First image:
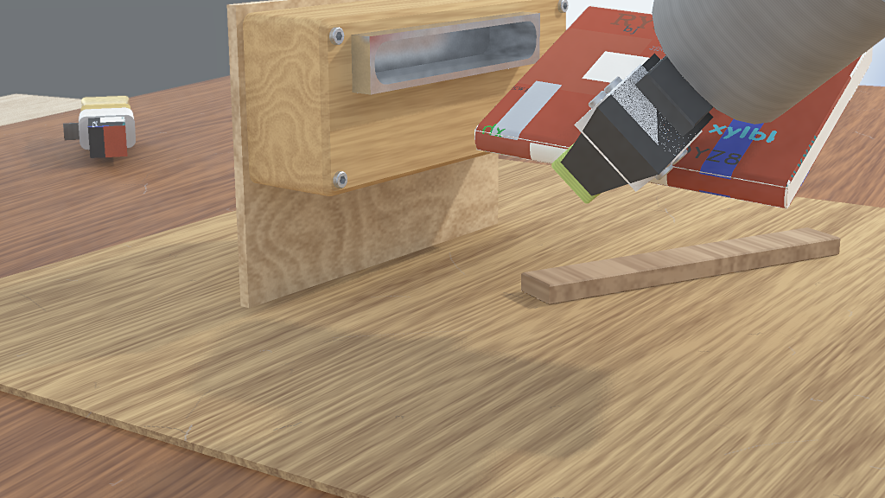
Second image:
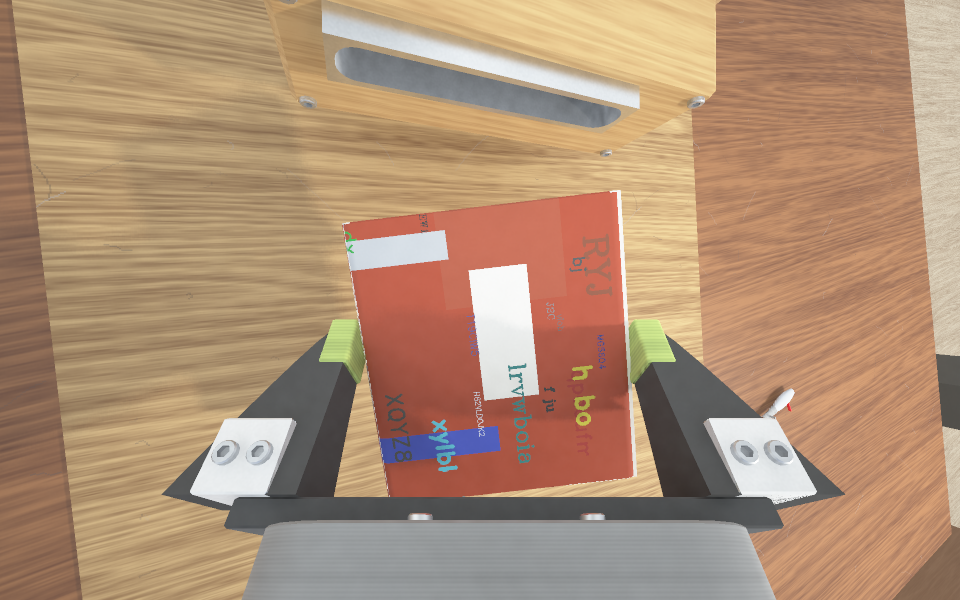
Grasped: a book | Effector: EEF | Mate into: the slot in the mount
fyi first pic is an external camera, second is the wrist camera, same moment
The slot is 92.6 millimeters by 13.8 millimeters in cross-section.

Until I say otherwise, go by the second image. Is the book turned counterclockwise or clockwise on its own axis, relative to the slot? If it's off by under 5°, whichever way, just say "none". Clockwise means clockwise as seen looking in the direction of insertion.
Counterclockwise
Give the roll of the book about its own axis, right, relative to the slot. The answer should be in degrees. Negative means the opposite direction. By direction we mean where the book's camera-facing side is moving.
-21
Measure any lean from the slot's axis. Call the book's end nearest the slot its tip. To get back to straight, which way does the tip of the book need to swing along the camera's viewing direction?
Away from the camera
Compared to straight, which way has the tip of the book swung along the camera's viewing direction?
Toward the camera
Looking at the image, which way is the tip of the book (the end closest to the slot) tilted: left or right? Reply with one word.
left
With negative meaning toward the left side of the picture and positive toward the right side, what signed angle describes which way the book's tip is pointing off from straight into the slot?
-6°
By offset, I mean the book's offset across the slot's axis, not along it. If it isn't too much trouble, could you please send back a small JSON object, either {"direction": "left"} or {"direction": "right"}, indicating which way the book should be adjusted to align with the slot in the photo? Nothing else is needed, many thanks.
{"direction": "right"}
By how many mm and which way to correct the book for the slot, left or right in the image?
6.1 mm right
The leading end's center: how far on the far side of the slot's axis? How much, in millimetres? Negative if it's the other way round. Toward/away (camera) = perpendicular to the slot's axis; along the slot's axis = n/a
2.5
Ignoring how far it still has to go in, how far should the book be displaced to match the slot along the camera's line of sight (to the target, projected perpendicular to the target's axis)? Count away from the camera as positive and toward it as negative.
-2.5 mm
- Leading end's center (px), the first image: (536, 73)
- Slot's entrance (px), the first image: (461, 50)
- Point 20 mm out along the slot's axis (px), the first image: (509, 54)
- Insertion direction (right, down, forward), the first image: [-0.79, -0.16, 0.59]
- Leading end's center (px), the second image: (479, 208)
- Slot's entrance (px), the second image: (496, 95)
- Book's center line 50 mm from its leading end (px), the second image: (496, 358)
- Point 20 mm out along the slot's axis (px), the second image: (497, 160)
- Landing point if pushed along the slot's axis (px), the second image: (477, 100)
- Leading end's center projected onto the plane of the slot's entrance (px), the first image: (453, 65)
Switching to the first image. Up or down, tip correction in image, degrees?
Down 3°
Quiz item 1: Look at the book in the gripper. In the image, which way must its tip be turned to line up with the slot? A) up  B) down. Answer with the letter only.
B
